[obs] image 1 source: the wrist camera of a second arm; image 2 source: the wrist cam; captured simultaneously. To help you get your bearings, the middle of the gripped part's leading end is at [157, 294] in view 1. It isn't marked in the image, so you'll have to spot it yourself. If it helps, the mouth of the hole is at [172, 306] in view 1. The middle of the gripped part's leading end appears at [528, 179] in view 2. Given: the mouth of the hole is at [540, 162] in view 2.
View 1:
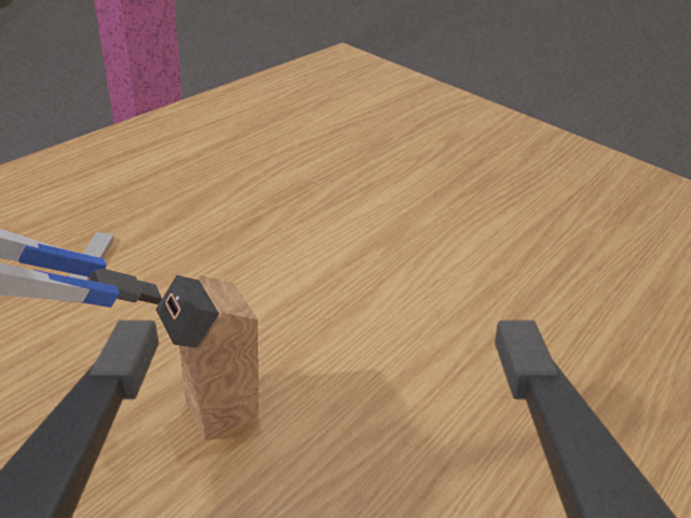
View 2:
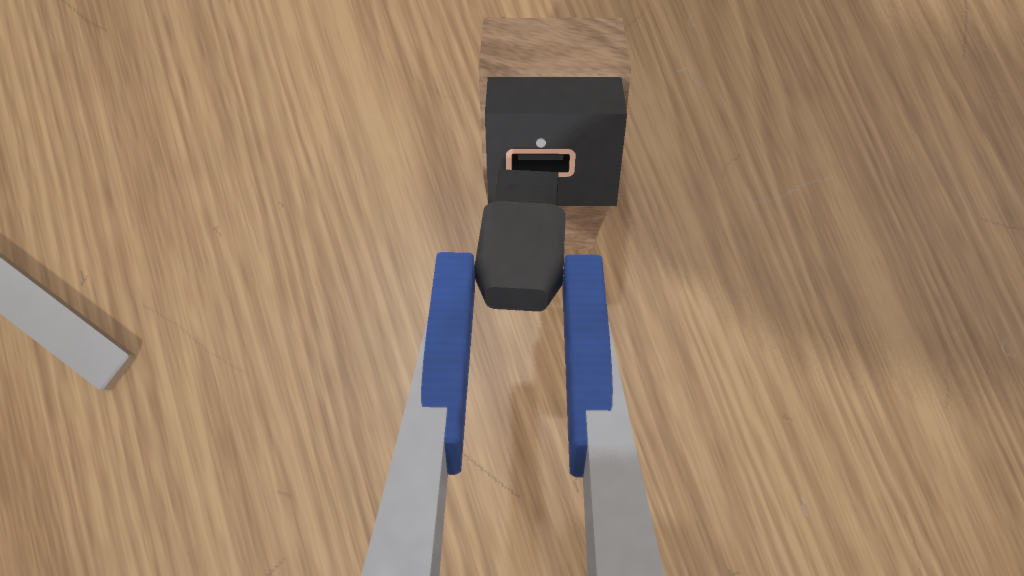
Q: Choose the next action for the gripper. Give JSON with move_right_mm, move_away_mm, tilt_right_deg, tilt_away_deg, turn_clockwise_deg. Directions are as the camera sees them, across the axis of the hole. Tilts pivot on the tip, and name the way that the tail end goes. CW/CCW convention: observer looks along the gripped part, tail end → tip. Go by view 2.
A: {"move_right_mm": 2.5, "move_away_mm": 3.4, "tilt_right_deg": 3, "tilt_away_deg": 0, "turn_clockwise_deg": -1}

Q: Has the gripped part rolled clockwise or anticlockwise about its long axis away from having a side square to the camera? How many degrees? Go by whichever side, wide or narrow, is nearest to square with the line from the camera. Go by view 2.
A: 3 degrees anticlockwise

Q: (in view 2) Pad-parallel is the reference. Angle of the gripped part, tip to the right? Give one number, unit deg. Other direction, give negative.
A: 3
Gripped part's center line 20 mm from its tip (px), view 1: [120, 286]
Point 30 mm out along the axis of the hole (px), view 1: [119, 296]
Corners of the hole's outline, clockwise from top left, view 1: [171, 295], [179, 309], [174, 317], [166, 302]
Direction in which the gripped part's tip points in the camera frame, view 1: [0.69, 0.24, 0.68]
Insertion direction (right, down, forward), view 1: [0.66, 0.21, 0.72]
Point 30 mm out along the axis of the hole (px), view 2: [541, 259]
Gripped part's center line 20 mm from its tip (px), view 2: [521, 246]
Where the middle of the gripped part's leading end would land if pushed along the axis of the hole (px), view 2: [528, 149]
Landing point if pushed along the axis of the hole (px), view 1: [174, 297]

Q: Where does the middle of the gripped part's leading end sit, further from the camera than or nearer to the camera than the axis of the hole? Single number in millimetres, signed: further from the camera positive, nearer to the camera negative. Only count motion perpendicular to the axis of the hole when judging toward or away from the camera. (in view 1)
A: 0.4
